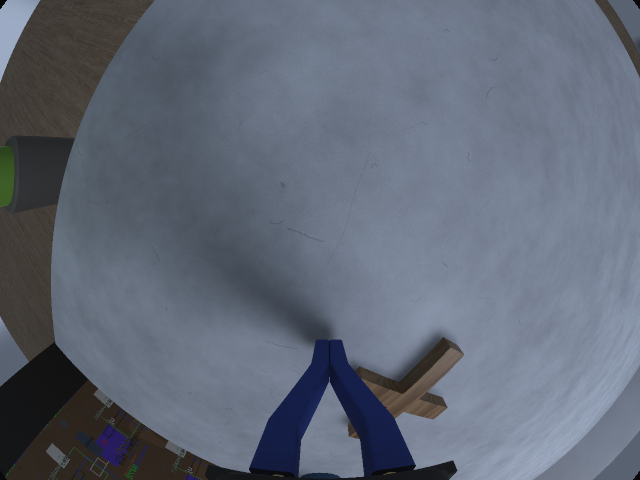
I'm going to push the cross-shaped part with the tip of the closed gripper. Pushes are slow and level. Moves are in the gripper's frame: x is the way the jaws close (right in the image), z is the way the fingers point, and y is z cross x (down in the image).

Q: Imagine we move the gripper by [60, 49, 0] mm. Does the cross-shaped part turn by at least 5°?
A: No.

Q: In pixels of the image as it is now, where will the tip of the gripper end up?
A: [407, 393]

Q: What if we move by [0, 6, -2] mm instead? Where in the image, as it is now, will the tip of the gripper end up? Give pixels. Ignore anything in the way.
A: [328, 360]
